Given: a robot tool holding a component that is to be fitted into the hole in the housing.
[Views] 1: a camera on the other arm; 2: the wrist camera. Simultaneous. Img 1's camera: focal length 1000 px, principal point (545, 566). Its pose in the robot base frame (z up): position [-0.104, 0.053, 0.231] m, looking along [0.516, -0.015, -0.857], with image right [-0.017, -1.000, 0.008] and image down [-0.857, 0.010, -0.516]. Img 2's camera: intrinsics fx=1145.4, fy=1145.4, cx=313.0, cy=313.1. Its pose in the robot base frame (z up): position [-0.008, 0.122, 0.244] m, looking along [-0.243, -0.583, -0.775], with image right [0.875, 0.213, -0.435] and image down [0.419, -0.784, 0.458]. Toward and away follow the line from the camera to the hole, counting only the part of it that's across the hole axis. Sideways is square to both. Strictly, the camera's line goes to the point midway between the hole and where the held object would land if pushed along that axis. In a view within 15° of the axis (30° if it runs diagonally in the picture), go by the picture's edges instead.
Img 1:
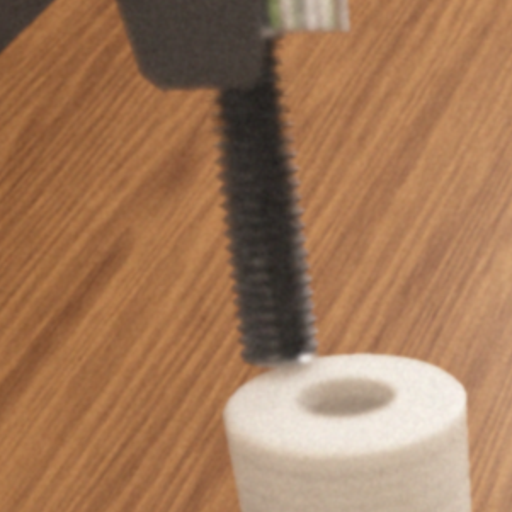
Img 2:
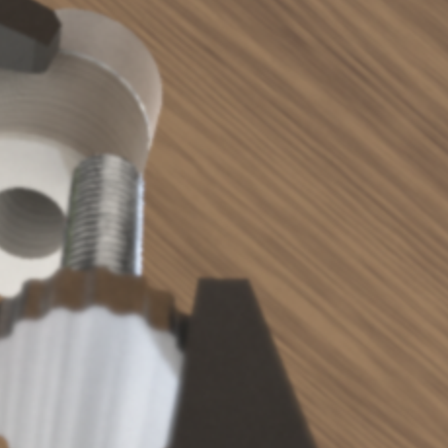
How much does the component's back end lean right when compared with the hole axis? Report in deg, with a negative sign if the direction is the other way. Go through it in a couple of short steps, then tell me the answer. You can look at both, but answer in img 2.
Tip at (107, 182)
20 mm back along its center line: (94, 334)
If it were straight, that would be at (61, 329)
The difference has a component of 32.6 px right
At about 14.8 px/mm, that's 32.6 / 14.8 = 2.2 mm
Its back end leans asin(2.2 / 20) = 6° that way, so its tip points left
=> 6
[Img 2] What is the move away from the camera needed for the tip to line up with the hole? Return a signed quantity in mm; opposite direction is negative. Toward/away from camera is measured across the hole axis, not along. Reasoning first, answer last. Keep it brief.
Img 2: tip at (107, 182), hole at (25, 224)
Img 1: tip at (280, 357), hole at (345, 396)
Let g be the gap along the axis, d the offset away from img 2's camera, and s the offset to the right in img 2
s ≈ 5.1 mm
In img 2 it looks -5.6 mm out along the axis: 0.57 g + 0.82 d - 0.04 s = -5.6
In img 1 it looks 3.3 mm out along the axis: 0.92 g - 0.15 d + 0.36 s = 3.3
Solving: g = 0.5 mm, d = -6.9 mm
=> 6.9
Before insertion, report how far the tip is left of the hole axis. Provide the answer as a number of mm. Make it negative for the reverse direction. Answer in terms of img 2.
-5.1
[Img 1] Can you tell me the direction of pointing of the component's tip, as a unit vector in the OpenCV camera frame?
[0.00, 0.89, 0.45]
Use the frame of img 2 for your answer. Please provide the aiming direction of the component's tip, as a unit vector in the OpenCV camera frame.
[-0.10, -0.61, 0.79]
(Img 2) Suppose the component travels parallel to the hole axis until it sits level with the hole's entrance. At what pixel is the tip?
(107, 179)
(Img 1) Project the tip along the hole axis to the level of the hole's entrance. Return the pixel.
(281, 363)
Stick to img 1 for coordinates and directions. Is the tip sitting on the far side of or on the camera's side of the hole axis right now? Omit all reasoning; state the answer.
far side
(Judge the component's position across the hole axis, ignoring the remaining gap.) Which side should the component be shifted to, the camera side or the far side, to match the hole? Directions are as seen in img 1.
The camera side, 7.5 mm.
